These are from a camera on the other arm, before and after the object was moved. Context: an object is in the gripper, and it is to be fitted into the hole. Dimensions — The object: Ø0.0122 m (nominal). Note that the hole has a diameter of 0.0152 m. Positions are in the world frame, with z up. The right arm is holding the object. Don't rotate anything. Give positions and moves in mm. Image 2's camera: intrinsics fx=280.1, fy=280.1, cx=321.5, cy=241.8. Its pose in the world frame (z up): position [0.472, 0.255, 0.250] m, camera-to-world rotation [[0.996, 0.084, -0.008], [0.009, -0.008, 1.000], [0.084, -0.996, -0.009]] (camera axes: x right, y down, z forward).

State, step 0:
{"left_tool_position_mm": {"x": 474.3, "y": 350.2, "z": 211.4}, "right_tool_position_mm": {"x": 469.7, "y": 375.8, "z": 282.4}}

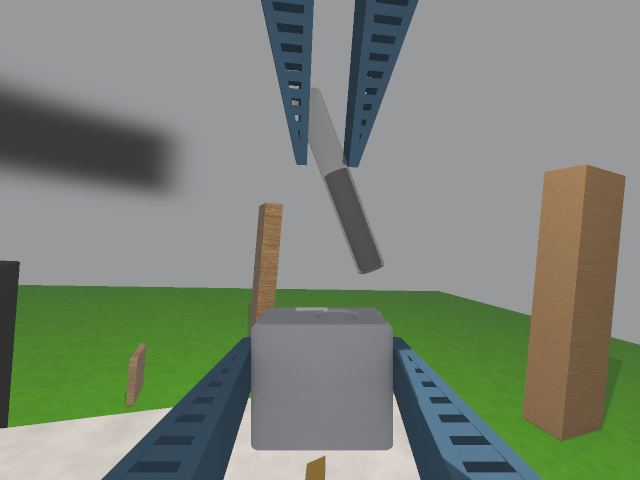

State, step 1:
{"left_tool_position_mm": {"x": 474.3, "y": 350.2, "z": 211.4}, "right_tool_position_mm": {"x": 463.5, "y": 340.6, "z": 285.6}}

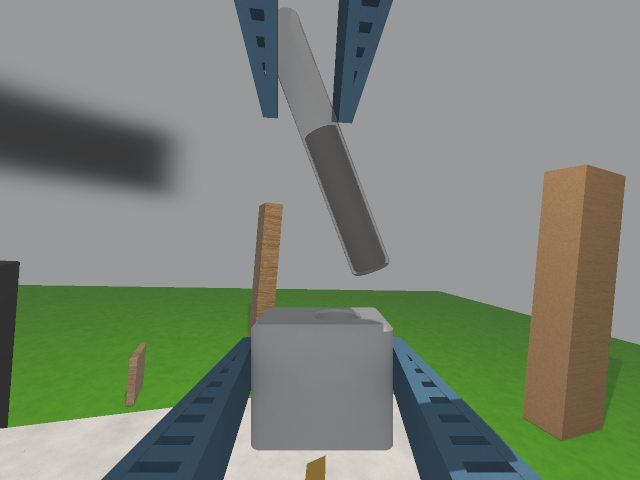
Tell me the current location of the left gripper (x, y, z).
{"x": 474.3, "y": 350.2, "z": 211.4}

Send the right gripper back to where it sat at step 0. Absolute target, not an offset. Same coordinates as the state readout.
{"x": 469.7, "y": 375.8, "z": 282.4}

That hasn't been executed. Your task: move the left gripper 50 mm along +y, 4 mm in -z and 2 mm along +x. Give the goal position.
{"x": 476.3, "y": 400.2, "z": 207.4}
